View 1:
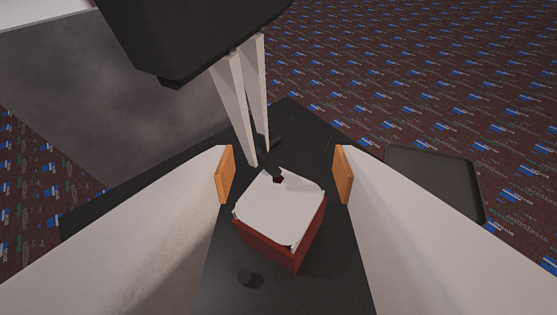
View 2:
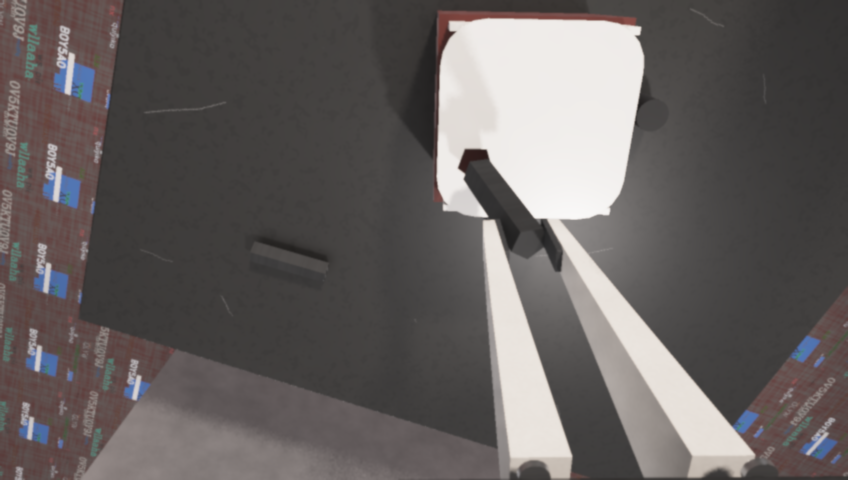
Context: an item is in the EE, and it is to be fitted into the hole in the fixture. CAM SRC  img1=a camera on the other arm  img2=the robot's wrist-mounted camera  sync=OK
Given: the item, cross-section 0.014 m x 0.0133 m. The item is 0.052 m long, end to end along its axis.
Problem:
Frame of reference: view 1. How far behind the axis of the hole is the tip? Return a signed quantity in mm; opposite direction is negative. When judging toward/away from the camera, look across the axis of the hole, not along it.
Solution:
0
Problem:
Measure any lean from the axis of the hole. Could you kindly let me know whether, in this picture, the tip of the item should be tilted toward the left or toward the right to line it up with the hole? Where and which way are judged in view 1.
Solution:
The tip should be tilted toward the left.
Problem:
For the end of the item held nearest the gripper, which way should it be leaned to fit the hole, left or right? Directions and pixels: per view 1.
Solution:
right
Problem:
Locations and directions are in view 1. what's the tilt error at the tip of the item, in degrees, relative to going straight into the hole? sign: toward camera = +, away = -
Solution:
-5.8°
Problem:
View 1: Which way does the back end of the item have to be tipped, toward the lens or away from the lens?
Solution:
Away from the lens
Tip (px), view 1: (276, 172)
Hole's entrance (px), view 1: (277, 178)
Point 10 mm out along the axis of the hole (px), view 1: (277, 174)
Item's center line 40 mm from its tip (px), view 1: (261, 157)
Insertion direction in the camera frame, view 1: [0.06, 0.63, 0.77]
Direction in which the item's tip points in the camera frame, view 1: [0.39, 0.47, 0.79]
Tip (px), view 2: (478, 172)
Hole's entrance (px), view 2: (475, 163)
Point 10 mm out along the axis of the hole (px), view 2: (476, 170)
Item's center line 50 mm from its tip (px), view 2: (527, 240)
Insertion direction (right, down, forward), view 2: [0.01, -0.41, 0.91]
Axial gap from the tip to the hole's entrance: 13 mm
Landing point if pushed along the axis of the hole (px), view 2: (476, 163)
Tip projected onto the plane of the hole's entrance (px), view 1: (277, 178)
